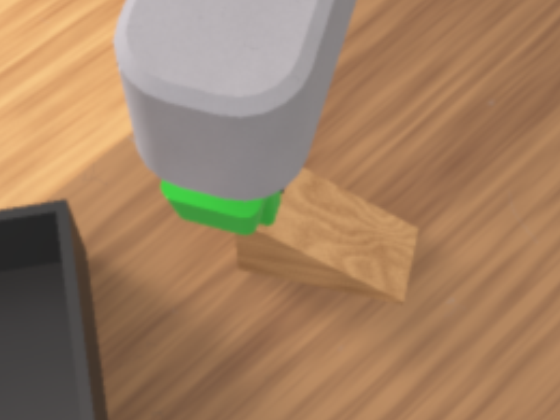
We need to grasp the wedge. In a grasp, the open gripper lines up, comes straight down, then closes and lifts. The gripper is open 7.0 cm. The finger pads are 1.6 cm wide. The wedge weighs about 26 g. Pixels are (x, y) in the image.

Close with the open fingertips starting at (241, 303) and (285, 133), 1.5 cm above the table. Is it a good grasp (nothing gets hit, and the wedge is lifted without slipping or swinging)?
Yes
